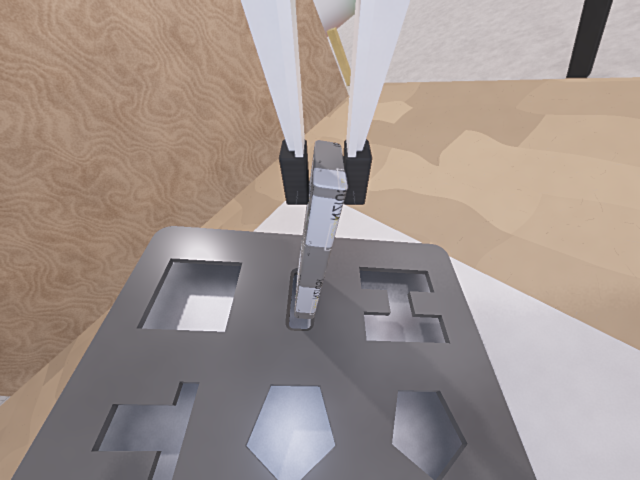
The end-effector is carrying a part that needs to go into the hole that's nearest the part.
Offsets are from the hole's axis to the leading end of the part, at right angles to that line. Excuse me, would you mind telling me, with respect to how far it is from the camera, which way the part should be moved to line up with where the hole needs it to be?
Nearer the camera

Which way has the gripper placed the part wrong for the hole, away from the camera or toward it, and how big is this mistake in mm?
Away from the camera, 1.8 mm.

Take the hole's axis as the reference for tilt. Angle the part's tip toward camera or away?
away

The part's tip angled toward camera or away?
toward

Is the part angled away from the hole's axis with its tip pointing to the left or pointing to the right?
Left

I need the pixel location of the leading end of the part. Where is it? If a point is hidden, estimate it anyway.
(305, 291)

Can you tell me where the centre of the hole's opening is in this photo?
(301, 296)

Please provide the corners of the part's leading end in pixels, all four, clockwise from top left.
(298, 268), (314, 269), (313, 319), (294, 317)

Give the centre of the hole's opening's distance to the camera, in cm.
15.7 cm

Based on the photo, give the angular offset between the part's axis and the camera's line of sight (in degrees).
35°

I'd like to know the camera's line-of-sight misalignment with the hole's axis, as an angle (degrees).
26°

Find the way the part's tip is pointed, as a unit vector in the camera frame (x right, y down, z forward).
[-0.16, 0.71, 0.69]

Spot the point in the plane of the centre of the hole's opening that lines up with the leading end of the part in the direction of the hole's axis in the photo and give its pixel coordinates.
(305, 294)

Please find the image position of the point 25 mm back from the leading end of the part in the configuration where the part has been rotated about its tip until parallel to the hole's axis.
(307, 269)
